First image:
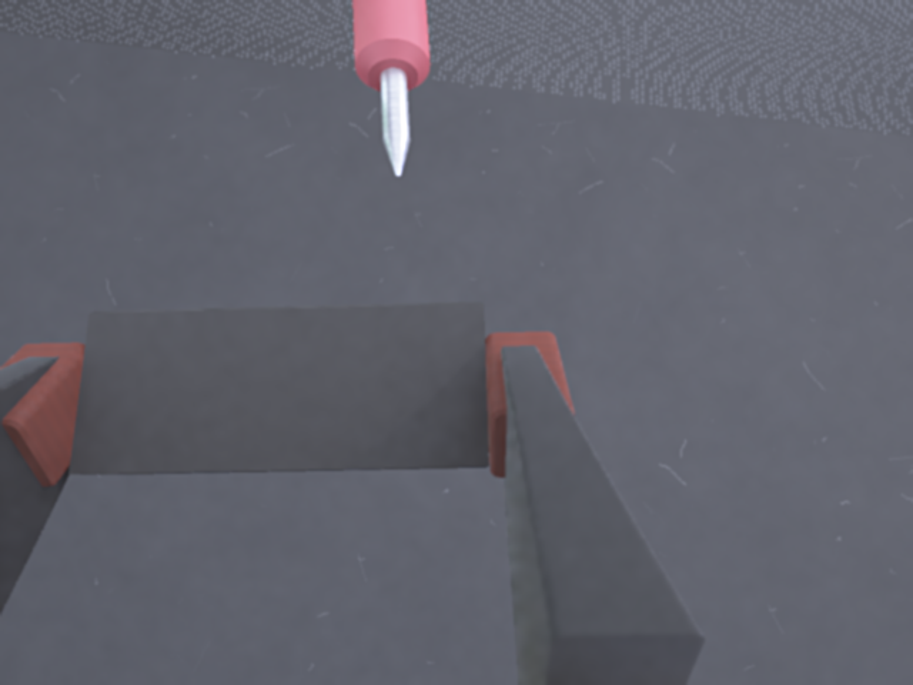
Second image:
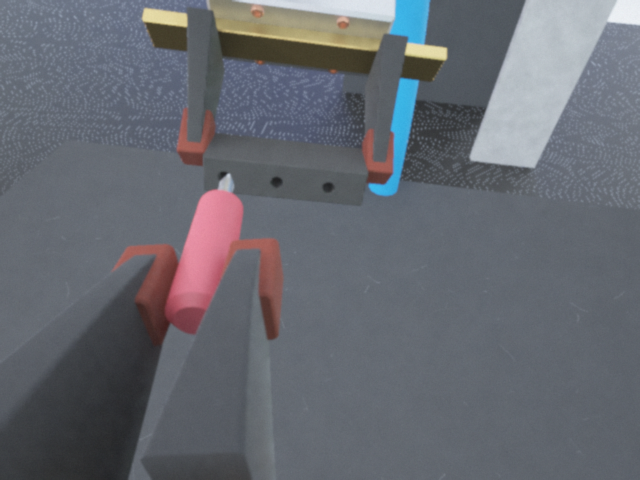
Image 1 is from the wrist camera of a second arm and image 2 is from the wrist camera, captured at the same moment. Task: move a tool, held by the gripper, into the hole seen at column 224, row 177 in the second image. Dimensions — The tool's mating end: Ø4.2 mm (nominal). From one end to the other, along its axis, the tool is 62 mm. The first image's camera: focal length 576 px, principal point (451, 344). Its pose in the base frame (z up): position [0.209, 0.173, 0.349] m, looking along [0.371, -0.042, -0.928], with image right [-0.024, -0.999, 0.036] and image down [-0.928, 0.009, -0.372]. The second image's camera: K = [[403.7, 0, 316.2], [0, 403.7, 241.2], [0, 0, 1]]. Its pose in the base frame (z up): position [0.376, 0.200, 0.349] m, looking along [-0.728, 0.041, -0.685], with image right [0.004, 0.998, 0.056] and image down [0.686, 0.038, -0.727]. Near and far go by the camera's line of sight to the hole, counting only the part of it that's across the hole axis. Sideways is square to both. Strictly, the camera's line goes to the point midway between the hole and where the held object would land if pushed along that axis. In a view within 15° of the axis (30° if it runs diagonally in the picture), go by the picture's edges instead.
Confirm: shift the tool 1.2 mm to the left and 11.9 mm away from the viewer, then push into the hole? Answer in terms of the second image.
Not yet. Swing the tool's back end 4 degrees to the left, pivoting on its tip. Then make that move, and push it straight in.
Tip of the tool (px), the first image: (398, 176)
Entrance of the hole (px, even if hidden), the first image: (436, 315)
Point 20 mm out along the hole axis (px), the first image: (434, 204)
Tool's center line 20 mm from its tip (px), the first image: (392, 69)
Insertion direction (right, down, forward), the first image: [0.02, 0.97, -0.22]
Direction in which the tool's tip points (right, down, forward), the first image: [0.07, 0.96, -0.26]
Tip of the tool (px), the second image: (229, 174)
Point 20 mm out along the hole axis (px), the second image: (213, 203)
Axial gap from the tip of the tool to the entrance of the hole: 19.5 mm
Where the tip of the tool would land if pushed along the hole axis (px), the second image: (238, 151)
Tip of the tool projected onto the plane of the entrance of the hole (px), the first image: (398, 296)
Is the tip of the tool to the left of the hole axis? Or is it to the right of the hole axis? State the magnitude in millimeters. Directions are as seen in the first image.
5.9 mm left
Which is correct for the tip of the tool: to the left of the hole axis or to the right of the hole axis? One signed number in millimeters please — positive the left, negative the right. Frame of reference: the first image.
5.9
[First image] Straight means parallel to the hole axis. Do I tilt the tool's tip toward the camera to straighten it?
No.
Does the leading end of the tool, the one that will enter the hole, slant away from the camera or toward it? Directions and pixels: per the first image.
toward
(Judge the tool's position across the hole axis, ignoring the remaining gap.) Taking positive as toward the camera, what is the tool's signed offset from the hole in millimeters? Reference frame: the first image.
+10.4 mm
